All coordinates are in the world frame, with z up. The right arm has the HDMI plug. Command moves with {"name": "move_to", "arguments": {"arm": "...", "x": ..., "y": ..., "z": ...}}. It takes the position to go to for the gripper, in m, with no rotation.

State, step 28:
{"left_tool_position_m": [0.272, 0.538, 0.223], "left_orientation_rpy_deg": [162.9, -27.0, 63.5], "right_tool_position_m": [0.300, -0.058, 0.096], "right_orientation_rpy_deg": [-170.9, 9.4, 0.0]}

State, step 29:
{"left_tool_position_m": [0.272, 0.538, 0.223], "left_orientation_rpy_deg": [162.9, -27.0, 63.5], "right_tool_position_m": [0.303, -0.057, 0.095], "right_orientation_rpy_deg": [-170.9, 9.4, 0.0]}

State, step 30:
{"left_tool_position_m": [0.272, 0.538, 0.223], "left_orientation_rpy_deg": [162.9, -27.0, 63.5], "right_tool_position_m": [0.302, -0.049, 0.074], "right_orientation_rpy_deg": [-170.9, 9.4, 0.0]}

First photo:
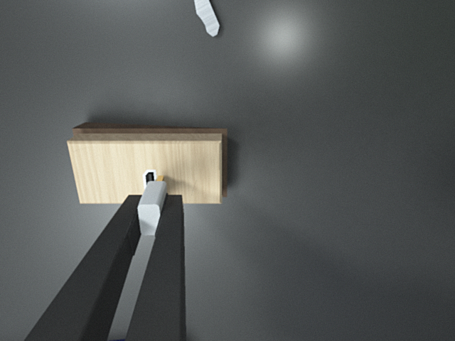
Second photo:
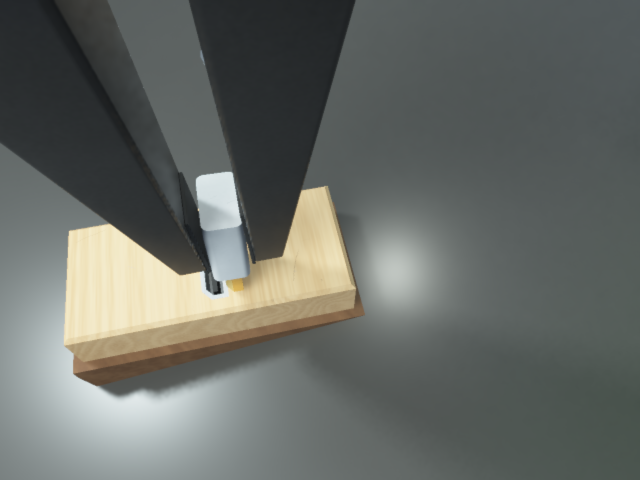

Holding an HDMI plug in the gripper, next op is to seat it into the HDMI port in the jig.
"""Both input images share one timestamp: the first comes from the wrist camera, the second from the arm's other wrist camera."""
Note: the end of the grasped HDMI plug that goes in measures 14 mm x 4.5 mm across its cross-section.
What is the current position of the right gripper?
[0.302, -0.049, 0.074]

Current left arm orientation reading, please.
[162.9, -27.0, 63.5]
